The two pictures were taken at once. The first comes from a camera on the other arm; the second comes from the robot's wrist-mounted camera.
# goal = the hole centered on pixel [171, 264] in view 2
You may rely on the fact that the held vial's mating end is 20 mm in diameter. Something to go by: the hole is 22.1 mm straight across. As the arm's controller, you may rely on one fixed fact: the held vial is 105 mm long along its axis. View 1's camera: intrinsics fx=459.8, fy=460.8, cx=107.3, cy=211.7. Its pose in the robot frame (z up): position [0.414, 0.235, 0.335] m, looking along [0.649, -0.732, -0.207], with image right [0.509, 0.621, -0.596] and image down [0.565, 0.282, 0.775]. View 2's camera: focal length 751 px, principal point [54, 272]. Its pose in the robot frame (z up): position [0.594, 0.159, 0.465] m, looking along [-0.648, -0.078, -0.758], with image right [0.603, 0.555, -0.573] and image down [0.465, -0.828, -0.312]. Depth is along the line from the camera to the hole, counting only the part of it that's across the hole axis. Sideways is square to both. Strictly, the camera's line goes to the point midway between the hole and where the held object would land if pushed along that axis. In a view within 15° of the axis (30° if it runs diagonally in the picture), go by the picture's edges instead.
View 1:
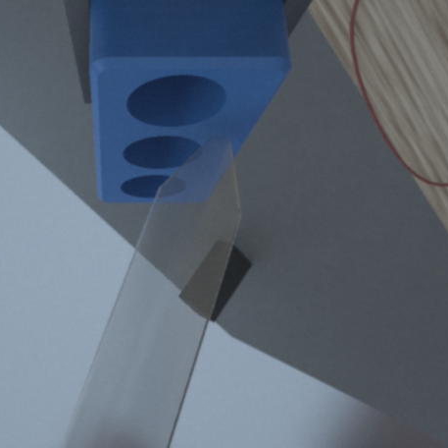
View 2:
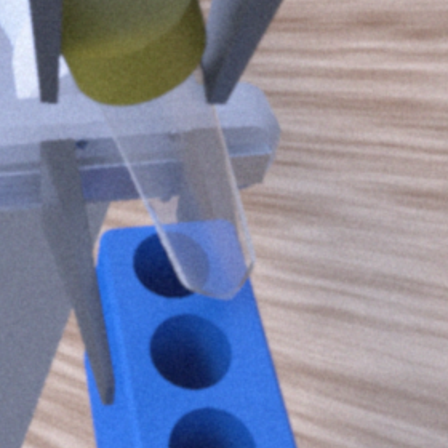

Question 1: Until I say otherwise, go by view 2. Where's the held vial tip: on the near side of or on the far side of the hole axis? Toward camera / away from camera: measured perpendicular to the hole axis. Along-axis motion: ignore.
near side

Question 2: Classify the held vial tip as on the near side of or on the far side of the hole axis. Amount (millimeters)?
near side, 4 mm

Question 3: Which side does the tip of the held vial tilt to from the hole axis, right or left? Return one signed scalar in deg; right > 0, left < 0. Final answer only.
20

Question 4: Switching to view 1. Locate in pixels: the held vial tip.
[220, 141]

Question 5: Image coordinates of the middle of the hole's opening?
[175, 103]

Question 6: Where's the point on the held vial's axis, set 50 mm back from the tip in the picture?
[152, 336]

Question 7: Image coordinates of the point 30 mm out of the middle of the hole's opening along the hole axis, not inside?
[182, 234]

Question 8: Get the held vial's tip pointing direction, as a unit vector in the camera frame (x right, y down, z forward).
[0.37, -0.87, 0.32]

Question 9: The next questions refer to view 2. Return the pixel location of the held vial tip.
[226, 291]

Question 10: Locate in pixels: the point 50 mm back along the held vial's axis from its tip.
[189, 190]

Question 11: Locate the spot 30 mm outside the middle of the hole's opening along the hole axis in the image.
[189, 203]

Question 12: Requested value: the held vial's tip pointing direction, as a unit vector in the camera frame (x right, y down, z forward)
[0.35, 0.47, 0.81]

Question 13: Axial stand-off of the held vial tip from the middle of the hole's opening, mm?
3 mm

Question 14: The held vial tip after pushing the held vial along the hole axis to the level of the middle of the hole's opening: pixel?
[223, 297]

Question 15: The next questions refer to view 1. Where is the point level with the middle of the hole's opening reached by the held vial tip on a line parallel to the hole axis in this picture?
[219, 128]
